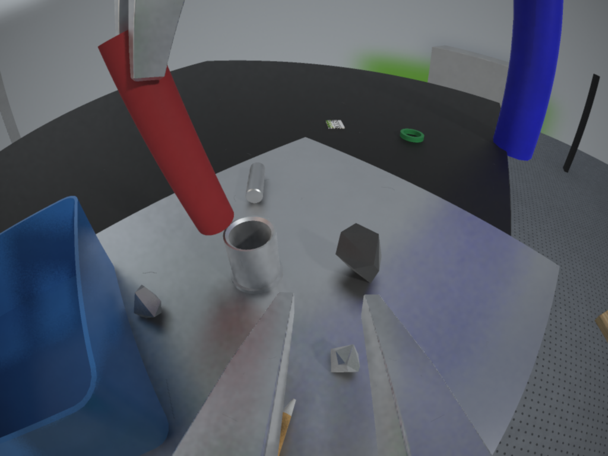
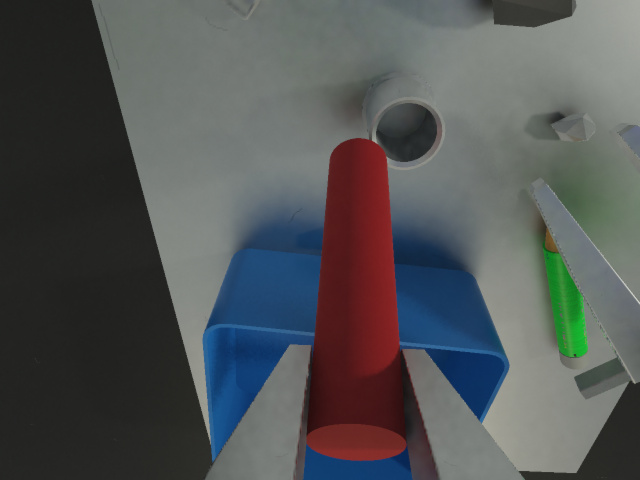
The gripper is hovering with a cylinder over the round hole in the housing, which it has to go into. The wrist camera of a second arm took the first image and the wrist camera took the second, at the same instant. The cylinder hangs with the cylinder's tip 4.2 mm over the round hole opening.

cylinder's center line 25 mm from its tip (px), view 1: (199, 191)
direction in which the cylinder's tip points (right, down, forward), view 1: [0.18, 0.65, 0.74]
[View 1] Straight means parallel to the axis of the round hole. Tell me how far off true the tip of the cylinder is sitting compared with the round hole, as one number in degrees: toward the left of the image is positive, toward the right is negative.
-12°
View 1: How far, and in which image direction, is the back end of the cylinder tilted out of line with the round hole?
12° to the left
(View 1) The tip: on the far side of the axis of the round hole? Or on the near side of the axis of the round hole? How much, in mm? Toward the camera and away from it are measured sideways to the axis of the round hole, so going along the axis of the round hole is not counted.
14.7 mm to the far side
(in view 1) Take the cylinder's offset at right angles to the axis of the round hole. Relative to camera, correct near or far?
Near
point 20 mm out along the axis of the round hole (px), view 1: (245, 206)
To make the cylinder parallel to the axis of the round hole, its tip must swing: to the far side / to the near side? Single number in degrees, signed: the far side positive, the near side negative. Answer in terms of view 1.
-4
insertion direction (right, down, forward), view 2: [0.05, -0.56, 0.83]
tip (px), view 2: (358, 163)
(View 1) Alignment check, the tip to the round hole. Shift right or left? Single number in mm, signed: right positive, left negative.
19.8
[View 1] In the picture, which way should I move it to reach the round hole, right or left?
right
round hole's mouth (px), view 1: (249, 232)
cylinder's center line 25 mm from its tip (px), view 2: (357, 198)
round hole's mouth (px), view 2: (406, 135)
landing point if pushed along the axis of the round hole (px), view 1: (216, 224)
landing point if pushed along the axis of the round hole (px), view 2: (357, 159)
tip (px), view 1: (215, 219)
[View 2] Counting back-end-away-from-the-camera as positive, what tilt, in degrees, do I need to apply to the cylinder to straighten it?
-12 degrees
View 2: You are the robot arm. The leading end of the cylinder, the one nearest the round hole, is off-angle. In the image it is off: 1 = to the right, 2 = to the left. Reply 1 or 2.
1
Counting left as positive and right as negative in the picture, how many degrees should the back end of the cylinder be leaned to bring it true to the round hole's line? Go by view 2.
-4°
